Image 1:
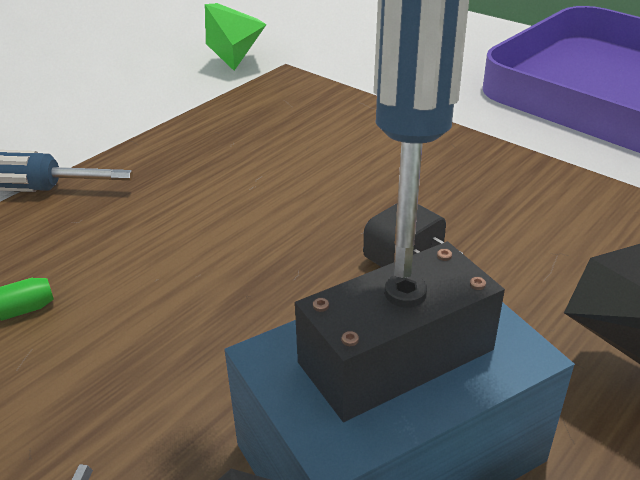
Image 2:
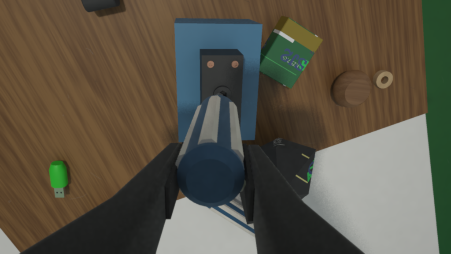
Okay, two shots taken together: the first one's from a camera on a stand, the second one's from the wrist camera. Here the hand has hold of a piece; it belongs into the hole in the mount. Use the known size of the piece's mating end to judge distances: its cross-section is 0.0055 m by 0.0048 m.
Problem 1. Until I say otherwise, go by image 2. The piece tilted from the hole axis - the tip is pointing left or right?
right
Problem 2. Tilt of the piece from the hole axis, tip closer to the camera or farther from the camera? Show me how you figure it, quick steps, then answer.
Tip at (219, 96)
50 mm back along its center line: (217, 116)
If it were straight, that would be at (230, 126)
The difference has a component of 13.6 px closer to the camera
At about 1.86 px/mm, that's 13.6 / 1.86 = 7.3 mm
Its back end leans asin(7.3 / 50) = 8° that way, so its tip points farther from the camera
Answer: farther
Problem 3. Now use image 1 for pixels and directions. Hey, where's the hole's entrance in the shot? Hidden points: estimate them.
(406, 285)
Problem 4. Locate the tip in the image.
(402, 274)
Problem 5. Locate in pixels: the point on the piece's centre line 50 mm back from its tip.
(414, 103)
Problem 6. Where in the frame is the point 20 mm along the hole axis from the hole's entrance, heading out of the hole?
(410, 229)
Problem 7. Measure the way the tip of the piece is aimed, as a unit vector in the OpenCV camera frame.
[-0.01, 0.88, 0.47]
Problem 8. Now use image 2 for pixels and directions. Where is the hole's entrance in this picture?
(222, 95)
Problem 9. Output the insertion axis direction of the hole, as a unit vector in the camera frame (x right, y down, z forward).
[-0.12, -0.39, 0.91]
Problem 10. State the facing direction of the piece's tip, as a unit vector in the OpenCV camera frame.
[0.01, -0.28, 0.96]
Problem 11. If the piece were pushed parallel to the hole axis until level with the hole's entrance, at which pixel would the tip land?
(218, 95)
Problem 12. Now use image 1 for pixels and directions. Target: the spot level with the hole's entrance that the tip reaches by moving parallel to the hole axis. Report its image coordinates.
(401, 280)
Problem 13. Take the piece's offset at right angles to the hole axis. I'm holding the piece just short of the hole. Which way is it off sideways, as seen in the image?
Left.
